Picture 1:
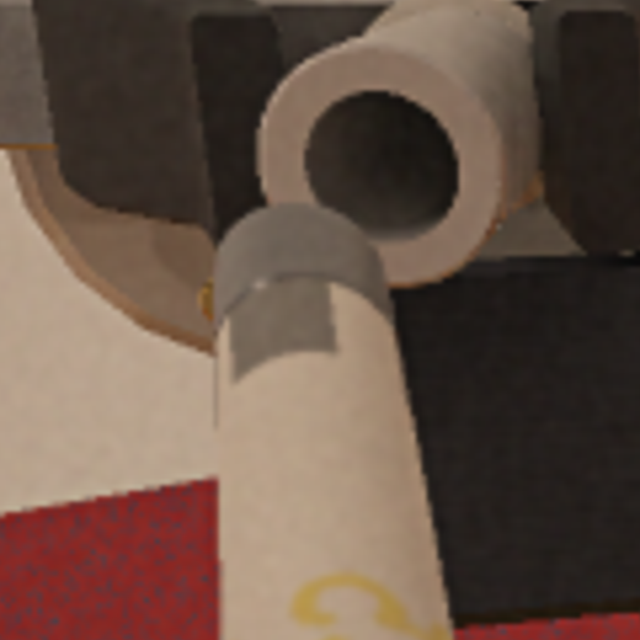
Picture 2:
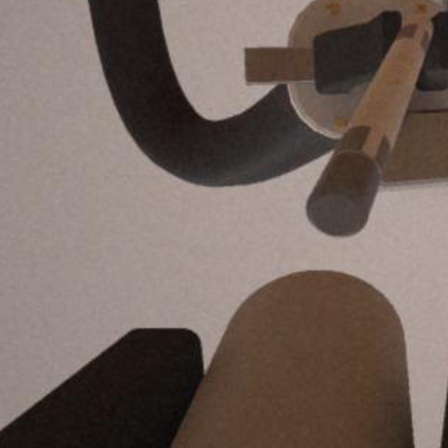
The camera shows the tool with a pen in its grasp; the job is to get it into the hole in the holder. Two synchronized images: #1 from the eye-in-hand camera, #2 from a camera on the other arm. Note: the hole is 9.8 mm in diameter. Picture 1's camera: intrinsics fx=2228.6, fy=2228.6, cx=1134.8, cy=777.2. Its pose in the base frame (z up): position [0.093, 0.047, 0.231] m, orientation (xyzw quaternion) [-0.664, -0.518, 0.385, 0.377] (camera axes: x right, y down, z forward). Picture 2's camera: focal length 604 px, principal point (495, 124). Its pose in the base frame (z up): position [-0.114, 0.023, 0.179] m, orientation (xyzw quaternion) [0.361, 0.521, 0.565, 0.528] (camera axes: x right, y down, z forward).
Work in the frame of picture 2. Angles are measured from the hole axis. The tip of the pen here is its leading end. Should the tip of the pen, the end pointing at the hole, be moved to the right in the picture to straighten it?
Yes
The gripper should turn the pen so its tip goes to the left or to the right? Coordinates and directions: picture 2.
So the tip goes to the right.
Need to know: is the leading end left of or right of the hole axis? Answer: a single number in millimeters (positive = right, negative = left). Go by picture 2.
-0.6
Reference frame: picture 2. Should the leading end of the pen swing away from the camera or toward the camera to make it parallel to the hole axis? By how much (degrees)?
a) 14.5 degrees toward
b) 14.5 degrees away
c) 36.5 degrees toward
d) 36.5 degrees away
a
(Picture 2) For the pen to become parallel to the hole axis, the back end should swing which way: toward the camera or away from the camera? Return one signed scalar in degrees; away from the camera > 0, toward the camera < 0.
14.5
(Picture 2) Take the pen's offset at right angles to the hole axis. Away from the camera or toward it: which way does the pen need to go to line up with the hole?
away
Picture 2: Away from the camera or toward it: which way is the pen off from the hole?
toward
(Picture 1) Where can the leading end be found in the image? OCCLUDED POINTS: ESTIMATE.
(300, 274)
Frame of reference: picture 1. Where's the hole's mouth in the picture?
(382, 168)
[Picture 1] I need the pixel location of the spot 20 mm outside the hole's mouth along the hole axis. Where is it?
(330, 208)
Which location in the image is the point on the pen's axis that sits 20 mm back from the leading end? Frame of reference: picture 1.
(316, 430)
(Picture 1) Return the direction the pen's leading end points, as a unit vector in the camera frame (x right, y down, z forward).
[-0.33, -0.54, 0.77]
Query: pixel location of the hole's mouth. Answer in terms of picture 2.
(316, 350)
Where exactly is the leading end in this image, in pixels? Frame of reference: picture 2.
(335, 215)
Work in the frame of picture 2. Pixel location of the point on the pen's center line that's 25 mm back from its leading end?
(369, 138)
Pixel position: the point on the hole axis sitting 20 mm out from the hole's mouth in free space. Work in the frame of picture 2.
(332, 260)
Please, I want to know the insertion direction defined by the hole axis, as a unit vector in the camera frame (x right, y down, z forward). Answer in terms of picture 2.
[0.19, 0.19, -0.96]
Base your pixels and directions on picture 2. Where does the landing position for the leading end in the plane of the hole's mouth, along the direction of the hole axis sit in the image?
(313, 328)
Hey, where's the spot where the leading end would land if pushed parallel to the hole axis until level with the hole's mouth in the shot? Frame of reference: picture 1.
(384, 201)
